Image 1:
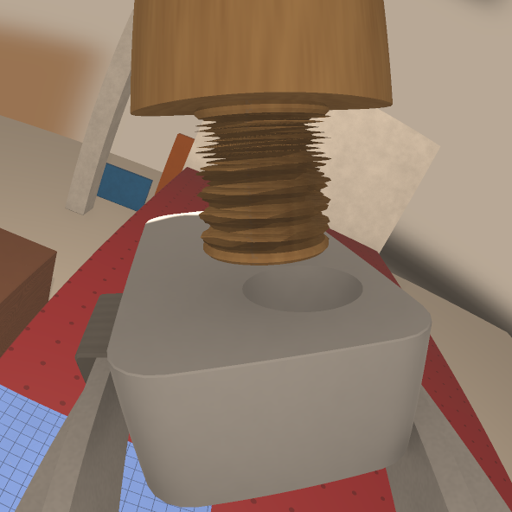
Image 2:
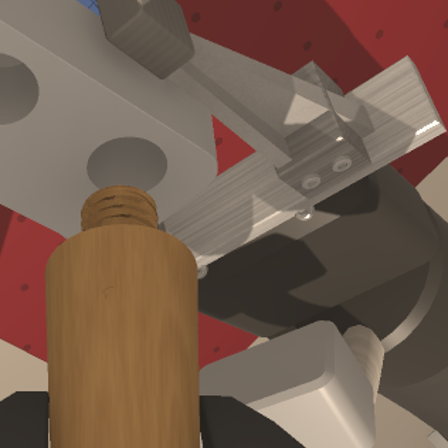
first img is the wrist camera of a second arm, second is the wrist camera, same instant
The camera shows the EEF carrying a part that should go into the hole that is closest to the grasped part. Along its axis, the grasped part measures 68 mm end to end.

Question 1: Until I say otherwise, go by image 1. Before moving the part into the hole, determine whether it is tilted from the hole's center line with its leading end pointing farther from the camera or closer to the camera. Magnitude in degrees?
closer, 1°
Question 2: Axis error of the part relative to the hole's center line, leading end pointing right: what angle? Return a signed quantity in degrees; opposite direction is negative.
0
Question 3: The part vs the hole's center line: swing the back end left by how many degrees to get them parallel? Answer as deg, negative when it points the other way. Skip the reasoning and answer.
0
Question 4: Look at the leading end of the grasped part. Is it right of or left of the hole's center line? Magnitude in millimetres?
left, 4.6 mm
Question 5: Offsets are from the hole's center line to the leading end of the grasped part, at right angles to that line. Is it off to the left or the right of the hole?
left
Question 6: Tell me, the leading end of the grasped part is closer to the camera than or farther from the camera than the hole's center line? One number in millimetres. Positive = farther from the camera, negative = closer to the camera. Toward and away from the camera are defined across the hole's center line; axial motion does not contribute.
-3.4
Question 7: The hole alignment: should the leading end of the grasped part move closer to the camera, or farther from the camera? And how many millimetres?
farther, 3.4 mm
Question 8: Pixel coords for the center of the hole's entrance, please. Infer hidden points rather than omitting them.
[302, 285]
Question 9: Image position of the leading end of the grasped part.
[266, 246]
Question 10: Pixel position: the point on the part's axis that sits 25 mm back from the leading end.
[259, 41]
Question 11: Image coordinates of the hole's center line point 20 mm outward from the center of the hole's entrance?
[300, 136]
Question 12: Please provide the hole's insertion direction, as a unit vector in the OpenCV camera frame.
[0.03, 0.90, 0.44]
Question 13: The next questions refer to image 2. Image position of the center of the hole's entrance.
[126, 167]
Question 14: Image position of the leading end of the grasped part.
[119, 210]
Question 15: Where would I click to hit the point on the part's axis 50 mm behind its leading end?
[124, 426]
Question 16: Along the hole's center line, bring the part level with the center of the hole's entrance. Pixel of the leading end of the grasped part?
[118, 186]
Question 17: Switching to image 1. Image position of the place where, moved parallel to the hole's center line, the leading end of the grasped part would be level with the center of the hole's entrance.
[268, 296]
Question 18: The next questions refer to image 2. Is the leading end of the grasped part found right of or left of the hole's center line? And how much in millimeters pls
left, 1.9 mm
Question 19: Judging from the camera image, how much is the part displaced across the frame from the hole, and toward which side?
1.9 mm toward the left
